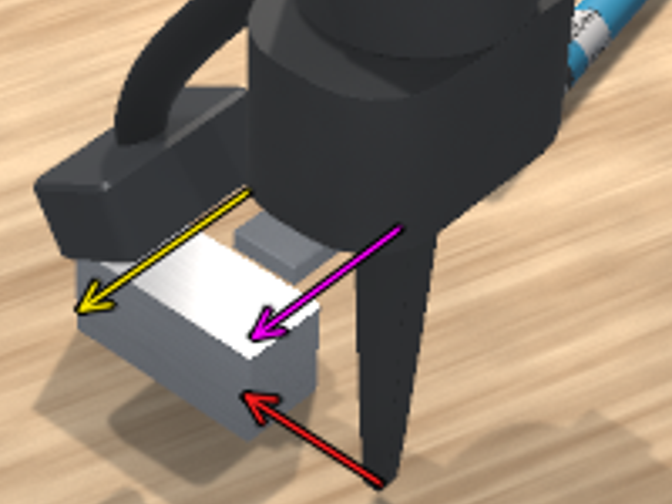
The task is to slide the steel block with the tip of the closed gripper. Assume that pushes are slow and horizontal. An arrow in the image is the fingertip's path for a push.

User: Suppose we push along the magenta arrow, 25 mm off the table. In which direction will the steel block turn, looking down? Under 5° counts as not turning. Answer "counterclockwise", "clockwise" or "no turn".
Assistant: clockwise
